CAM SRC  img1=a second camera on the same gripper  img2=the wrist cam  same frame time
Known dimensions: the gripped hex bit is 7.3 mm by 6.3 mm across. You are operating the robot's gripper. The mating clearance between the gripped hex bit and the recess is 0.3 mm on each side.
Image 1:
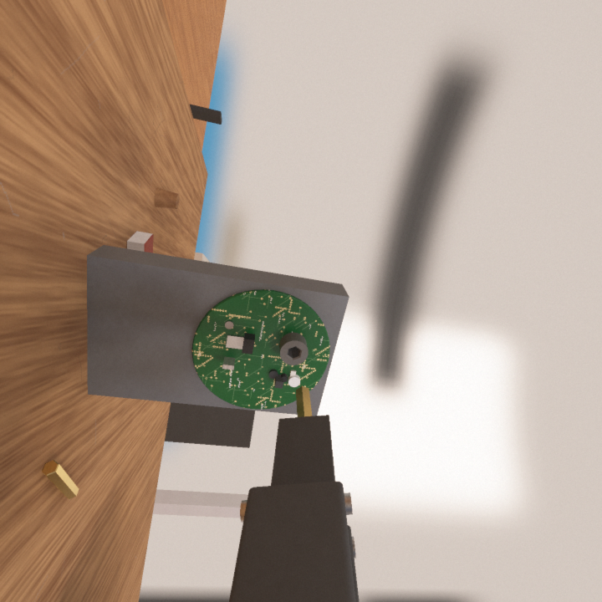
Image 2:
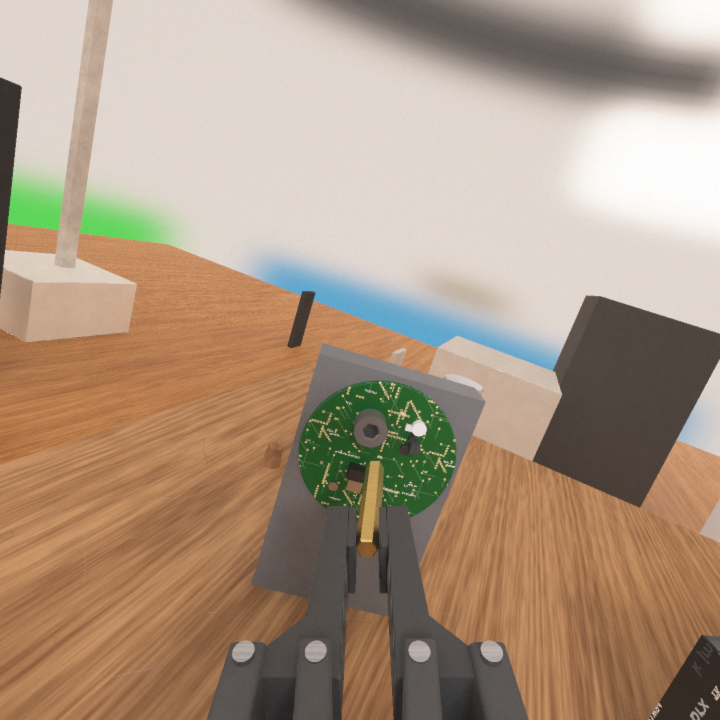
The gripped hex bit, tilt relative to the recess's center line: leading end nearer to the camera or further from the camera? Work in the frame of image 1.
further
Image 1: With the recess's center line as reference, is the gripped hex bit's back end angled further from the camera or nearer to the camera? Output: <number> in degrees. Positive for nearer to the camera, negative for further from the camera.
+6
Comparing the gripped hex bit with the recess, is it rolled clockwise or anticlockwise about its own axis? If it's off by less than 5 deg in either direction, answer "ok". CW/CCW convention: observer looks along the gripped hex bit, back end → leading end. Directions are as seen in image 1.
anticlockwise
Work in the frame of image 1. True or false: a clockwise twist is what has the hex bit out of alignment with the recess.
False
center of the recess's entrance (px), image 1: (294, 353)
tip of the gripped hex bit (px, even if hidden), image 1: (302, 392)
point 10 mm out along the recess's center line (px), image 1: (295, 362)
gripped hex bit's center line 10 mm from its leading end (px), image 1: (303, 403)
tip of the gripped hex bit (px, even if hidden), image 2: (375, 467)
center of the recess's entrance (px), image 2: (370, 432)
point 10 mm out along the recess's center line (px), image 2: (371, 441)
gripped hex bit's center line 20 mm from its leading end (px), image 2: (371, 498)
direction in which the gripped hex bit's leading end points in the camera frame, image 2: [0.07, -0.30, 0.95]
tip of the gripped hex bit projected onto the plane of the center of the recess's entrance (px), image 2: (371, 429)
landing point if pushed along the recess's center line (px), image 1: (296, 353)
